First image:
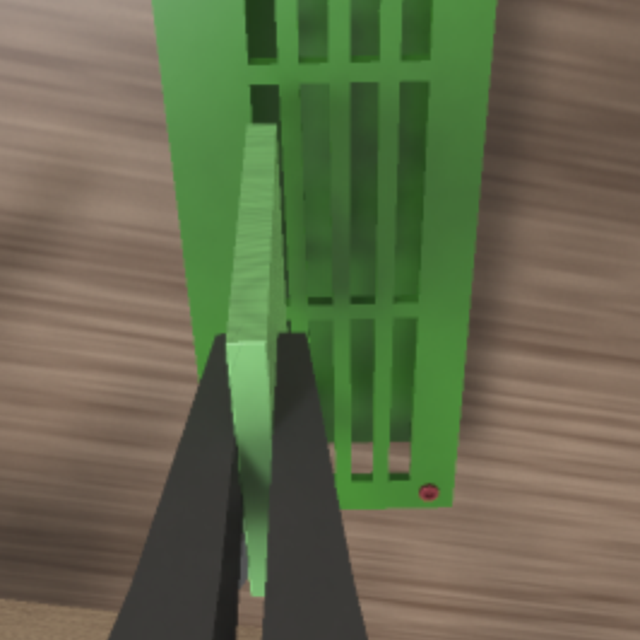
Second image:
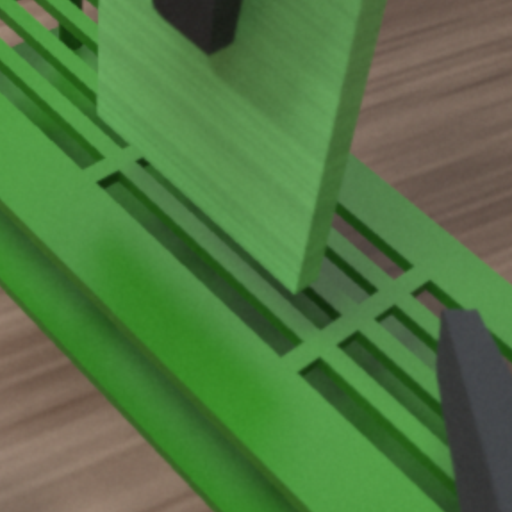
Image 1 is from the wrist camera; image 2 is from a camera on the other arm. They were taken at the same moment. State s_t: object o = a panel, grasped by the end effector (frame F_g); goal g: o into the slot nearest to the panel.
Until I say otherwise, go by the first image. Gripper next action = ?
It's lined up and straight, so push it straight in.
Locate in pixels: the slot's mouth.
(271, 204)
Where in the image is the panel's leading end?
(269, 246)
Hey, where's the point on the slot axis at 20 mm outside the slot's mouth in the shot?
(267, 267)
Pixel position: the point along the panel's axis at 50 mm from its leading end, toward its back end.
(258, 462)
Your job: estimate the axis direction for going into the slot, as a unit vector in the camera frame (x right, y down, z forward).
[-0.01, -0.62, 0.78]
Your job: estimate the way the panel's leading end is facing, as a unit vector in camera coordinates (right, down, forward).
[-0.02, -0.63, 0.78]
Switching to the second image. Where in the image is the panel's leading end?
(202, 194)
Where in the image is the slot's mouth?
(195, 258)
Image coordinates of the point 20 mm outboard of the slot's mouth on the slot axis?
(206, 165)
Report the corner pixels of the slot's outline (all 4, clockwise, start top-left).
(95, 182), (118, 169), (304, 341), (281, 357)
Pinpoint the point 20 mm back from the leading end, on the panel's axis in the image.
(215, 87)
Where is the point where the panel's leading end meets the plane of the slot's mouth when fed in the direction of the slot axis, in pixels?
(195, 258)
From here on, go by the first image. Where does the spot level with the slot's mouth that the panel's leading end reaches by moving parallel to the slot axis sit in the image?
(271, 203)
